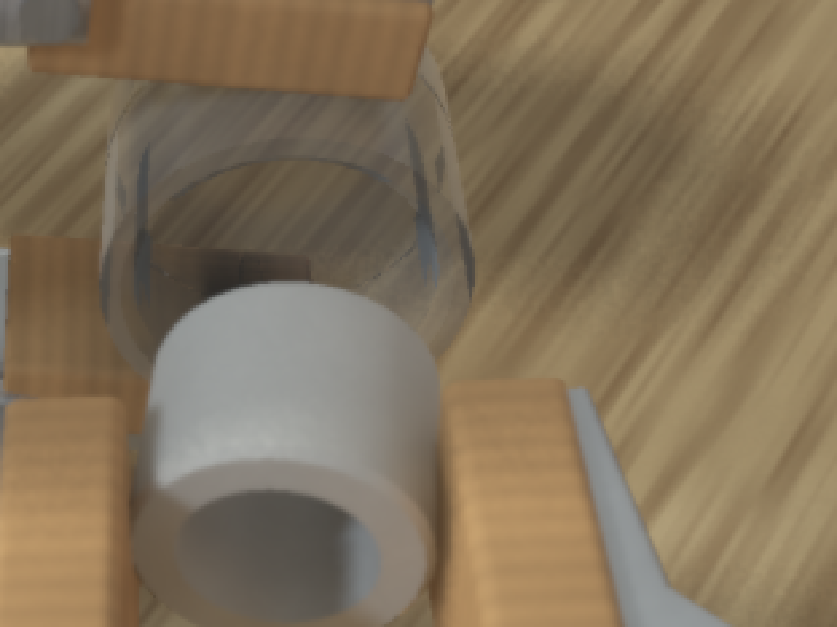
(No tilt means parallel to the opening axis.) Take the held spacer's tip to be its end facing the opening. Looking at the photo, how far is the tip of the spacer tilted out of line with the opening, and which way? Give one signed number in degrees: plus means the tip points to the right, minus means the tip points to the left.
7°
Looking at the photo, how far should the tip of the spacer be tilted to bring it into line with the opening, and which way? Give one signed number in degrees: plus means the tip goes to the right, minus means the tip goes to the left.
-7°
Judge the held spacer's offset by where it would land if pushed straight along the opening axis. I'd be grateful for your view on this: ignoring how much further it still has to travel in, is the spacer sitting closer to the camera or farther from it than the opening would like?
closer
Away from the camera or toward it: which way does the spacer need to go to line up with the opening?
away
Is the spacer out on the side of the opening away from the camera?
No
